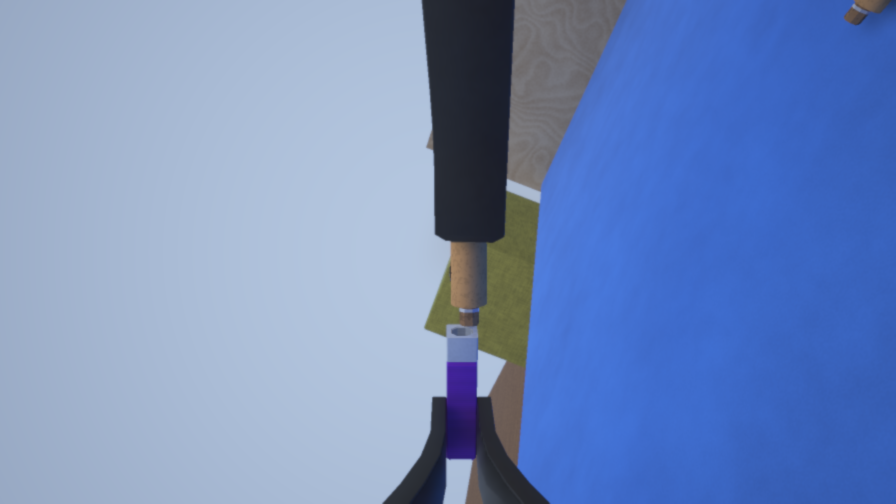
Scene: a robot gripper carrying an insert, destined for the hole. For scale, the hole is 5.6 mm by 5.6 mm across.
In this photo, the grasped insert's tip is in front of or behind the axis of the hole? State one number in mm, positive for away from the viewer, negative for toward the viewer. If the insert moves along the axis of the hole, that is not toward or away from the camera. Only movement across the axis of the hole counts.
+1.6
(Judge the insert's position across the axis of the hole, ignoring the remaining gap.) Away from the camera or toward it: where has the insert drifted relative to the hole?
Away from it
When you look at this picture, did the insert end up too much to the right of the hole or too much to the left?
right
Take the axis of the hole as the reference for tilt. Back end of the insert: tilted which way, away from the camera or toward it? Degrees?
Away from the camera, 12°
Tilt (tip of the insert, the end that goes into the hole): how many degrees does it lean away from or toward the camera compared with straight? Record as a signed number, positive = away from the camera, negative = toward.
-12°
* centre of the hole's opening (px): (461, 331)
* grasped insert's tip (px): (469, 324)
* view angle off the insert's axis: 77°
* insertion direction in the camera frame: [0.00, 0.96, 0.29]
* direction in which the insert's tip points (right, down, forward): [0.01, 1.00, 0.10]
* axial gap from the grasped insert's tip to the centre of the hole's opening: 1.3 mm
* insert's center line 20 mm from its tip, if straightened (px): (470, 257)
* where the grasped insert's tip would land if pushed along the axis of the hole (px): (469, 328)
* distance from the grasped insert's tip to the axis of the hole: 2.6 mm
